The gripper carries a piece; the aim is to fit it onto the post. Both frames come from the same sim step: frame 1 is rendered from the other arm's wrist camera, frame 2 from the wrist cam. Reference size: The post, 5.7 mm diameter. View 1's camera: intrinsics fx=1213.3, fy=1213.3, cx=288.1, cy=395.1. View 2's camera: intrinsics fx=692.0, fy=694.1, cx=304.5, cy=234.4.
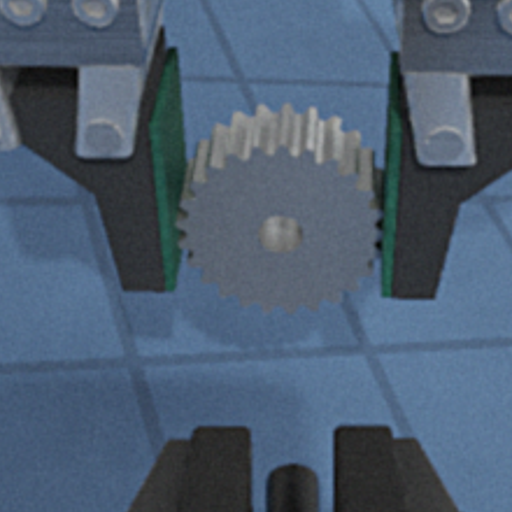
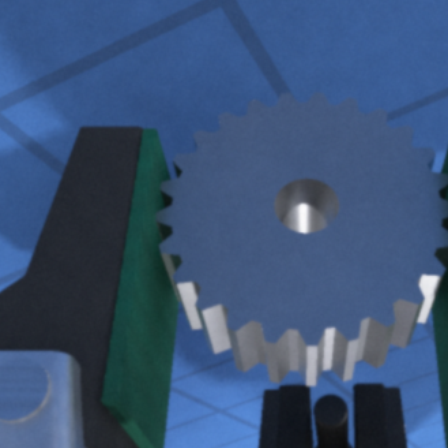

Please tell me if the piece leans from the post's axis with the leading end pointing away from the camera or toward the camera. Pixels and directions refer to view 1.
away

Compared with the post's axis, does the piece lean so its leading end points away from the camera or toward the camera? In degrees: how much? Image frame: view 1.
away, 3 degrees
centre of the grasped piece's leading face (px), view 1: (280, 234)
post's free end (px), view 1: (292, 479)
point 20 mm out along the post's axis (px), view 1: (291, 359)
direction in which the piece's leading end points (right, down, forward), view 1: [-0.05, 0.70, -0.71]
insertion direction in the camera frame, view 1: [0.00, 0.66, -0.75]
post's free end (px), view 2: (330, 410)
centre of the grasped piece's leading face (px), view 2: (306, 257)
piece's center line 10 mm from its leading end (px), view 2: (306, 205)
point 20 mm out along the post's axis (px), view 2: (326, 359)
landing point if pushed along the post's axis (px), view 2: (322, 409)
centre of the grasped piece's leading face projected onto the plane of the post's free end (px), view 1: (279, 480)
